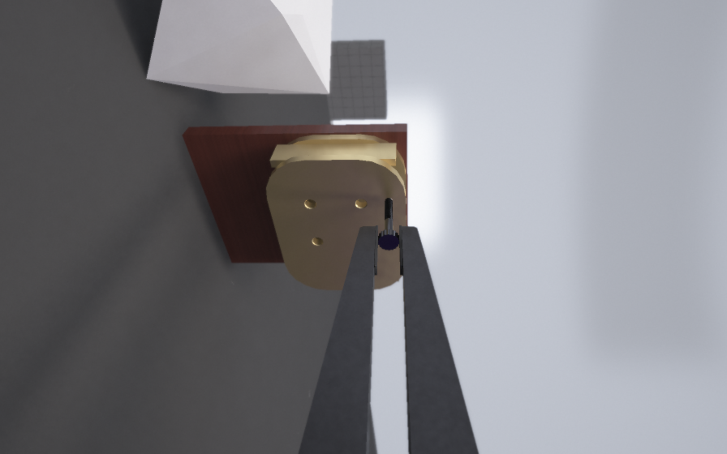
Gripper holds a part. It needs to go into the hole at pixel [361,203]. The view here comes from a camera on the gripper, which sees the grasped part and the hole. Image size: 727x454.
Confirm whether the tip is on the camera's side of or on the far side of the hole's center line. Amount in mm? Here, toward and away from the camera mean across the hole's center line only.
camera's side, 3.8 mm
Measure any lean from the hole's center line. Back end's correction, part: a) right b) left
b
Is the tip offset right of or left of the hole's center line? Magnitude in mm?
right, 10.1 mm
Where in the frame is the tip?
[388, 200]
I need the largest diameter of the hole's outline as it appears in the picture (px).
11 px
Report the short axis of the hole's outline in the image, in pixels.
8 px
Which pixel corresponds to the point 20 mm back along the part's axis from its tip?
[388, 235]
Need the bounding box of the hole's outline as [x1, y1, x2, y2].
[355, 199, 366, 207]
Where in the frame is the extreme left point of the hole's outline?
[355, 203]
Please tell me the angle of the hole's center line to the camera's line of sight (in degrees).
38 deg
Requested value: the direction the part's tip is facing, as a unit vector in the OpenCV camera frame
[0.00, -0.63, 0.78]
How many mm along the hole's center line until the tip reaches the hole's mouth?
1.5 mm
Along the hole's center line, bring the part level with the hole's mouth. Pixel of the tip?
[388, 198]
